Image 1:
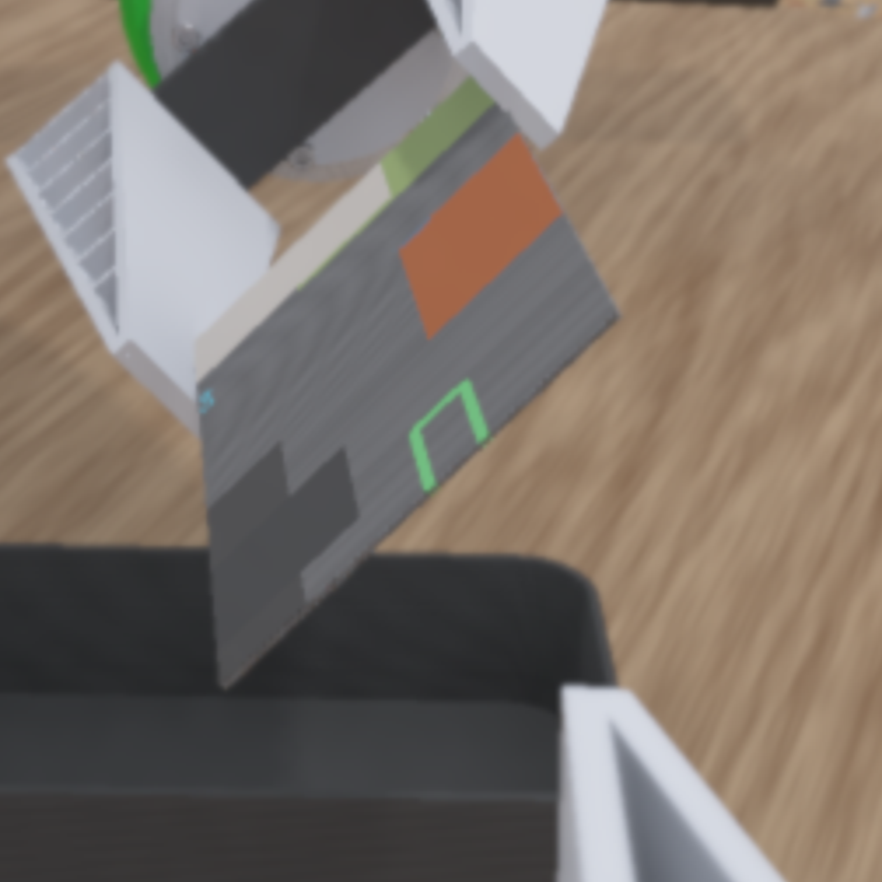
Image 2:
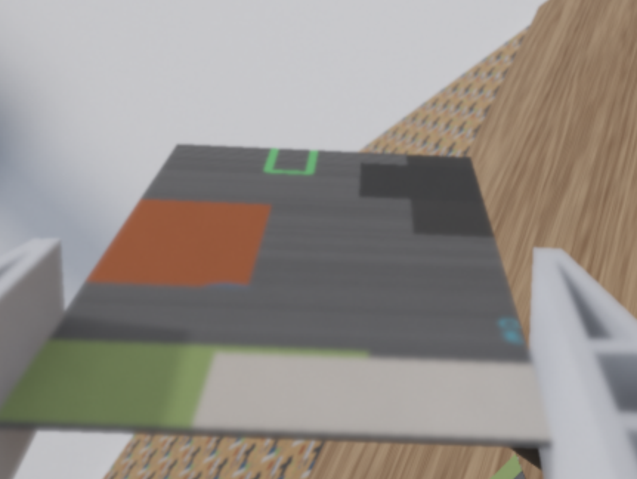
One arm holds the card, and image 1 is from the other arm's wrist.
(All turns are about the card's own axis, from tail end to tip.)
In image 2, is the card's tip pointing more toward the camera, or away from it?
away
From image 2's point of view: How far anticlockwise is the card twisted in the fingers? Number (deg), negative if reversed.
-2.3
